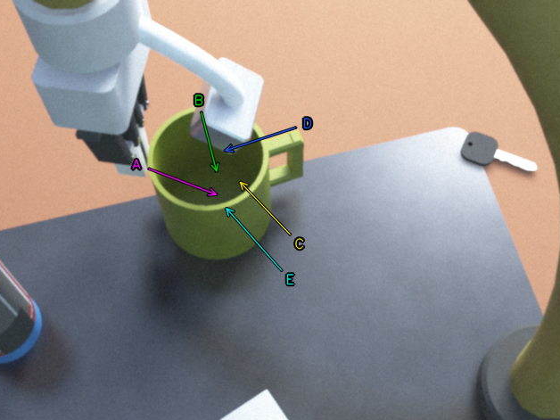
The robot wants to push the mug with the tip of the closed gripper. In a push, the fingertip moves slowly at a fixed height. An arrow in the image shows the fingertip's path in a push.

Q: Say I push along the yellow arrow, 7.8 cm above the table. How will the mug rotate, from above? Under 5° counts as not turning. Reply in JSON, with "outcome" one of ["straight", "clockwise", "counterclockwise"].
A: {"outcome": "straight"}
